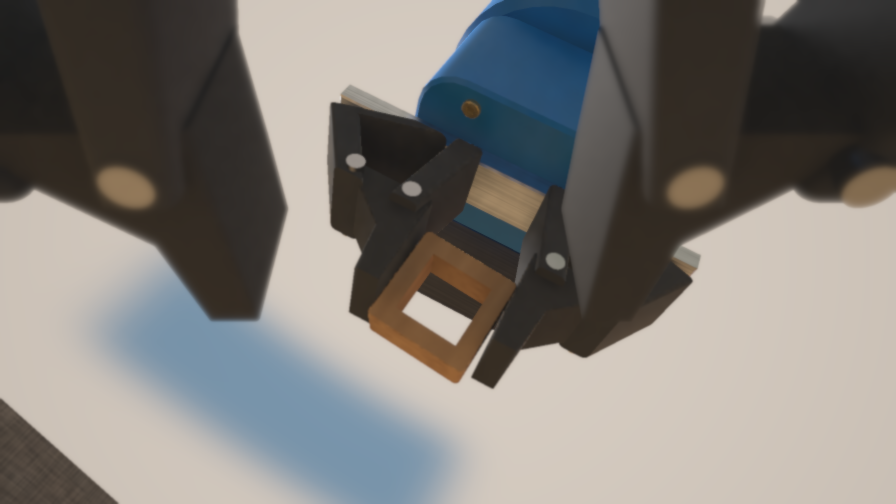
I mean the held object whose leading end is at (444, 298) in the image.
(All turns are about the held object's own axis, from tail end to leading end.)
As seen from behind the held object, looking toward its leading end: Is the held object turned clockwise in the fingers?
no
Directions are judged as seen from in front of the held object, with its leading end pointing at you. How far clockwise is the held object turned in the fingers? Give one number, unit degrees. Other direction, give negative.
5
